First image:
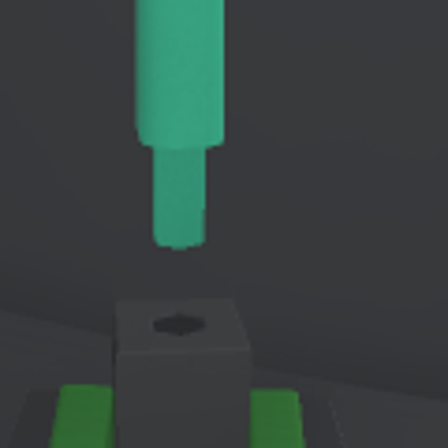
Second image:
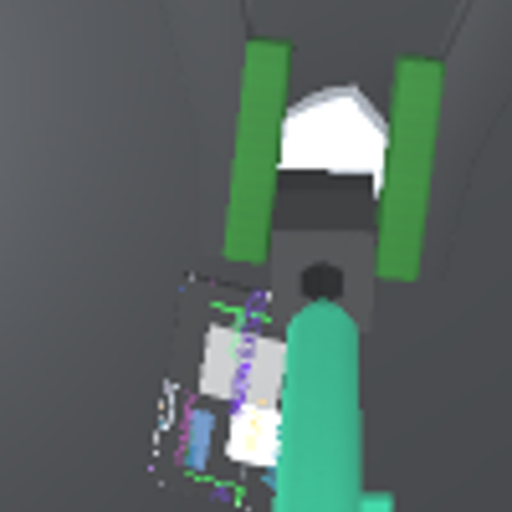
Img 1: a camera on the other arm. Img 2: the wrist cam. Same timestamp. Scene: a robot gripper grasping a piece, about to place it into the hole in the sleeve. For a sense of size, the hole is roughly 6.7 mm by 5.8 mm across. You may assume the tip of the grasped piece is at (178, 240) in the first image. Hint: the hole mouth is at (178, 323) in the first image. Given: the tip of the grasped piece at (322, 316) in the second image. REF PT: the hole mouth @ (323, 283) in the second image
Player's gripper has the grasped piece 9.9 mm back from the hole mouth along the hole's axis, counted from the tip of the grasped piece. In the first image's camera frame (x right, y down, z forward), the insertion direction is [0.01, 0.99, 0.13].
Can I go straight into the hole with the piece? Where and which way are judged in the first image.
Yes. It's lined up and straight, so push it straight in.
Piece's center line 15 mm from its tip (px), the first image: (178, 108)
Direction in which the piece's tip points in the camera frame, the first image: [0.01, 0.99, 0.13]
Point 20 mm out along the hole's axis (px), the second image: (321, 353)
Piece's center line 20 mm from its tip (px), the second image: (321, 393)
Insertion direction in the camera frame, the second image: [0.08, -0.37, 0.93]
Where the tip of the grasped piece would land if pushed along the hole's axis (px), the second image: (323, 283)
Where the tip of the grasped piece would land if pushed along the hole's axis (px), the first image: (178, 323)
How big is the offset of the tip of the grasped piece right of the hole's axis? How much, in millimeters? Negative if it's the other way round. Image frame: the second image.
0.0
